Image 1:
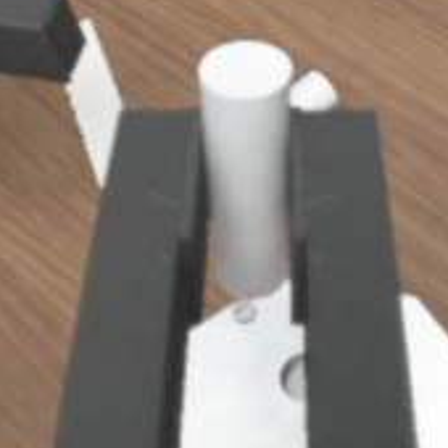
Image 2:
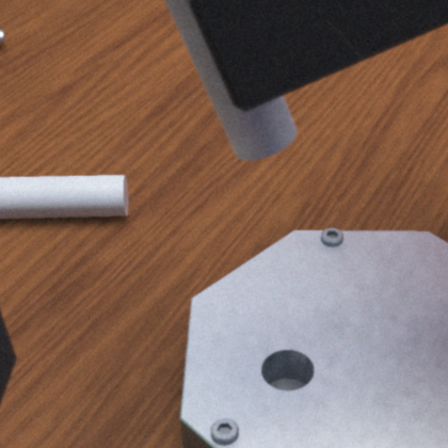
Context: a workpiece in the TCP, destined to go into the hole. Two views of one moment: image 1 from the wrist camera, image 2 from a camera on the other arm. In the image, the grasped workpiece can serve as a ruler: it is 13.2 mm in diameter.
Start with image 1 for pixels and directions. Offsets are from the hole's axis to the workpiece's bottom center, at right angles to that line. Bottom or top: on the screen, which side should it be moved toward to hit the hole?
bottom
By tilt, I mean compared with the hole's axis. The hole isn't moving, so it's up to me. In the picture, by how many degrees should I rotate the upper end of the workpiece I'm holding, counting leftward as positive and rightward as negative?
9°
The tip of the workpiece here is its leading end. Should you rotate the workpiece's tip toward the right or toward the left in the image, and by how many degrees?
Toward the right, 9°
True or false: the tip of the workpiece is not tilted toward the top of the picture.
True
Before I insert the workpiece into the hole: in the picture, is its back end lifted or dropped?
Lifted
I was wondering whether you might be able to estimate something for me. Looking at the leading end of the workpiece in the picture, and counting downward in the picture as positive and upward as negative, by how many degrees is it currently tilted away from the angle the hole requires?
+19°
